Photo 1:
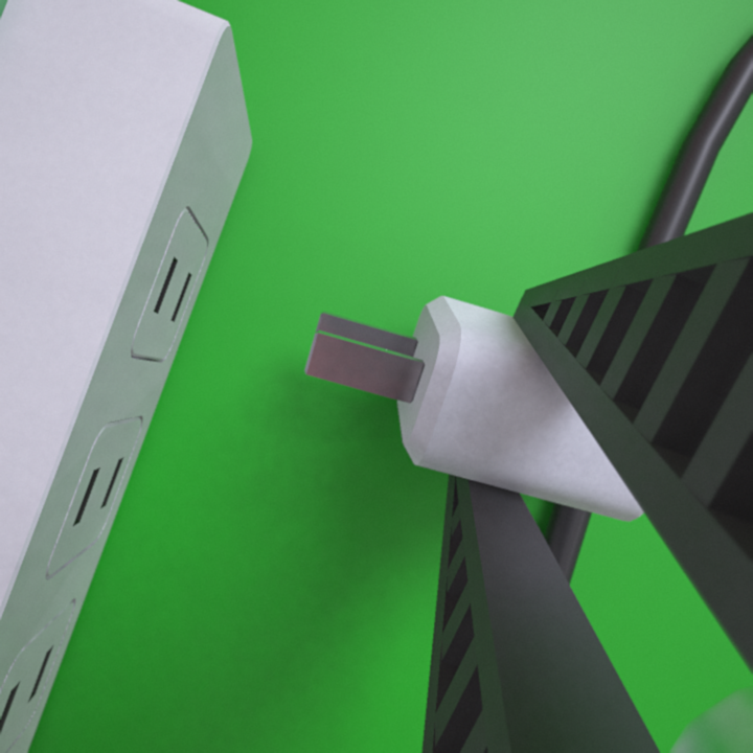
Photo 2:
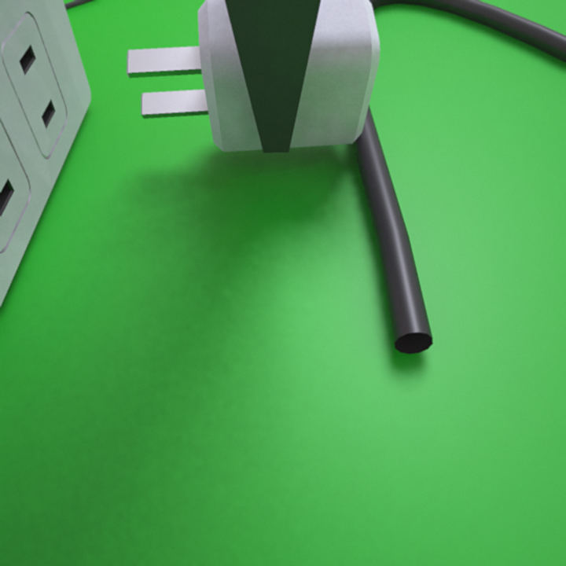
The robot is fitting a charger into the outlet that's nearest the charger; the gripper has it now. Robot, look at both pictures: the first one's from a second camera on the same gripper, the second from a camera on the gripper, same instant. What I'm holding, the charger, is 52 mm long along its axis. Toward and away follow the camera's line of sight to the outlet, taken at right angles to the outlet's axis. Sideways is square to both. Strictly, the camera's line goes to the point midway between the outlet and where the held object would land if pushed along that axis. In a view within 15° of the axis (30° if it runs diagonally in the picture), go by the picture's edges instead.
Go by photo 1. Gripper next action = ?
Tilt the charger's rear end 4° down in the image, pivoting on its tip. Turn it 19° clockwise, as seen from its rear end. Then guide it straight in.
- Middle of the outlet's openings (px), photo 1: (174, 291)
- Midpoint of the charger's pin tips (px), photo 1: (313, 340)
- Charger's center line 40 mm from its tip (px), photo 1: (562, 411)
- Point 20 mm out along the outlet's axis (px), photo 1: (304, 339)
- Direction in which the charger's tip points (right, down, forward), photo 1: [-0.96, -0.27, -0.10]
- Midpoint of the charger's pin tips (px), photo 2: (134, 86)
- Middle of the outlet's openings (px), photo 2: (38, 87)
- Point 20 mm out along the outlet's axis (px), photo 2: (128, 86)
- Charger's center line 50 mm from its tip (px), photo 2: (355, 73)
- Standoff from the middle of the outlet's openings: 21.3 mm
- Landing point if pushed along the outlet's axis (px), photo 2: (39, 87)
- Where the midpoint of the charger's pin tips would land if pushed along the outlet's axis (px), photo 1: (175, 289)

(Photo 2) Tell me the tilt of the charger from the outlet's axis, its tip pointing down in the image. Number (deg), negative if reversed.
2

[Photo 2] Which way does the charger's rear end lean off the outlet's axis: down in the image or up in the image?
Up
